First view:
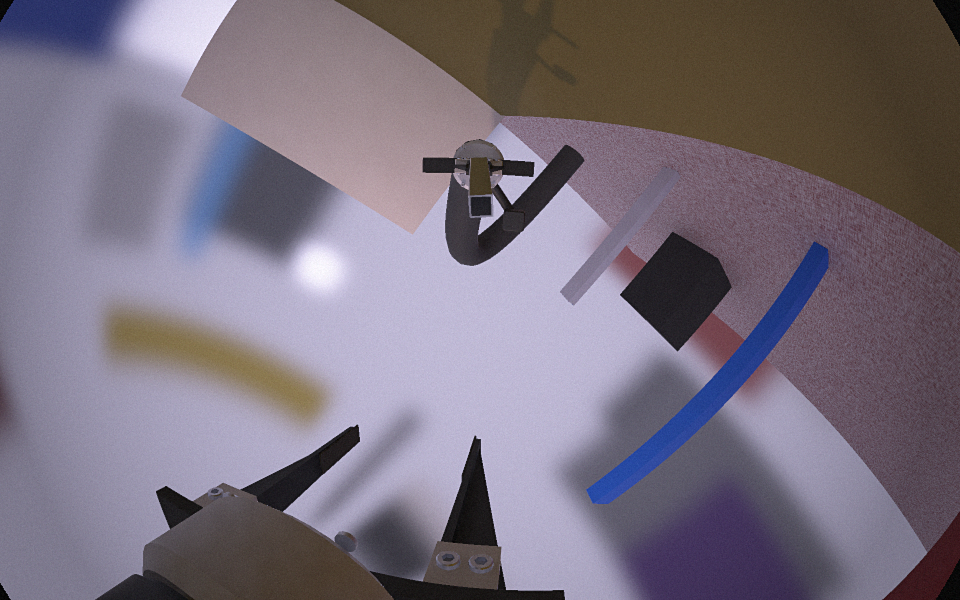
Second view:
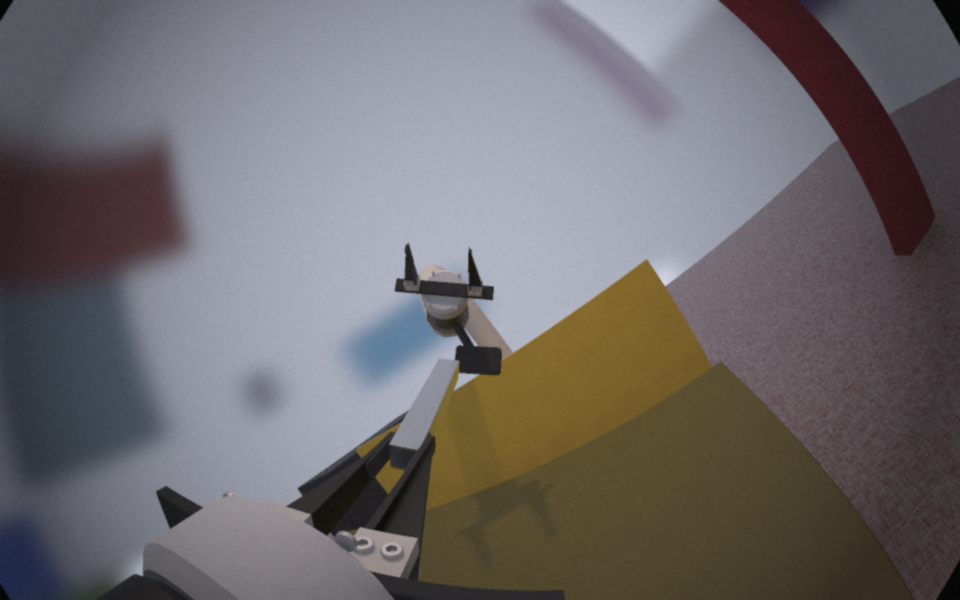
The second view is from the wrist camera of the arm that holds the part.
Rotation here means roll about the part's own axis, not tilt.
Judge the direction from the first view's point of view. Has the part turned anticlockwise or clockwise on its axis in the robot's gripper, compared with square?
anticlockwise
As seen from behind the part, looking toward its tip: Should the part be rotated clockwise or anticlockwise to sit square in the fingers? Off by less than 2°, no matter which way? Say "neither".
anticlockwise
